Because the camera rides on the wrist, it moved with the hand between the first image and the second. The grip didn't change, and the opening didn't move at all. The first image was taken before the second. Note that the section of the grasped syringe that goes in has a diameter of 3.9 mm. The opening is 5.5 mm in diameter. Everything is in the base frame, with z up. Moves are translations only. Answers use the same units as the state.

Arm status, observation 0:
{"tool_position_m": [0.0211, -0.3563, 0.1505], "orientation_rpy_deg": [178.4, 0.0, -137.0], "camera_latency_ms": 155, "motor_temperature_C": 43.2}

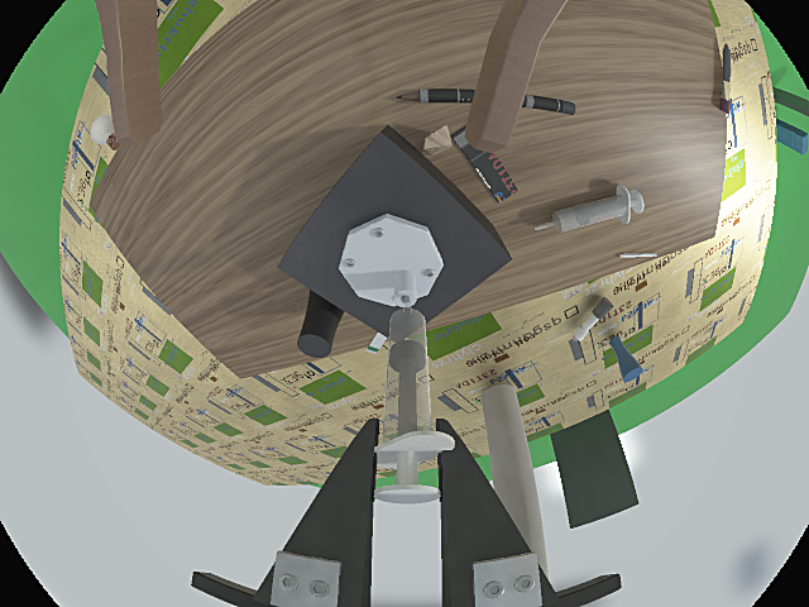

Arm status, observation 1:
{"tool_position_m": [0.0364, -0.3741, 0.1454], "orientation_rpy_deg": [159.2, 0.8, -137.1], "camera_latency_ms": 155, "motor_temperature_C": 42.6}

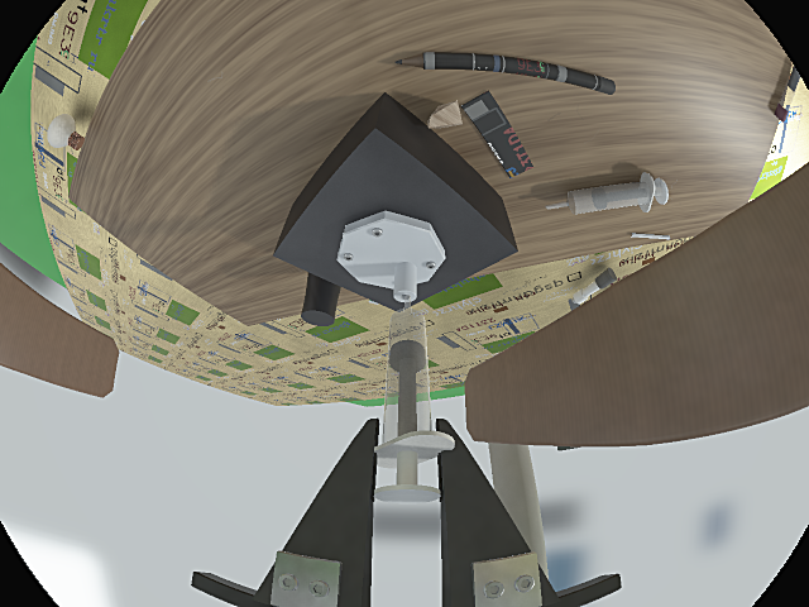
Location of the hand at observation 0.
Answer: [0.0211, -0.3563, 0.1505]
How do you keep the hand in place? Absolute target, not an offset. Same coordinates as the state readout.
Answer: [0.0364, -0.3741, 0.1454]
